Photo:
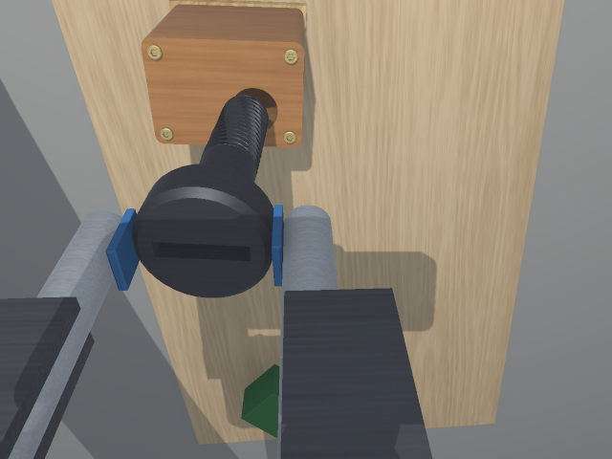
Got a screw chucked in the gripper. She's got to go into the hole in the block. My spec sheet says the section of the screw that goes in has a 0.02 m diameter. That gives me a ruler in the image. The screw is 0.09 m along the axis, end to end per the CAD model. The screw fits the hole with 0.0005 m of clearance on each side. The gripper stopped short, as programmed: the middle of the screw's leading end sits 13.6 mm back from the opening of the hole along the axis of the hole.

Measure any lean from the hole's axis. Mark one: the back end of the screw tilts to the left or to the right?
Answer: left

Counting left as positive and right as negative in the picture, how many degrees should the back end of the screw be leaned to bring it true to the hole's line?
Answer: -2°

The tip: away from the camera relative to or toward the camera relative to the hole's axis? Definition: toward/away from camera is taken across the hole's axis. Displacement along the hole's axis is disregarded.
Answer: Toward

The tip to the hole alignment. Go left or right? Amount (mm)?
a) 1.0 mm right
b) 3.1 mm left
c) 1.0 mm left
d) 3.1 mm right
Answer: d

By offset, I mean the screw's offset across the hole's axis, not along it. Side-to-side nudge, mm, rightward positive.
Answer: 3.1 mm

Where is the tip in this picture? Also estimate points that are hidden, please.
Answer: (245, 116)

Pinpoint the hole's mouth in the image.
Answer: (254, 111)

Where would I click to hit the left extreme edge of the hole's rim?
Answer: (230, 105)

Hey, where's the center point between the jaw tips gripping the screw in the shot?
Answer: (208, 225)

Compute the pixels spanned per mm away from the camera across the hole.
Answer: 2.1

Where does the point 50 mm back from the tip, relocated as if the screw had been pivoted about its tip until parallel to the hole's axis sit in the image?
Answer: (231, 177)

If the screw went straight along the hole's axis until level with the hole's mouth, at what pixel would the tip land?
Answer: (248, 104)
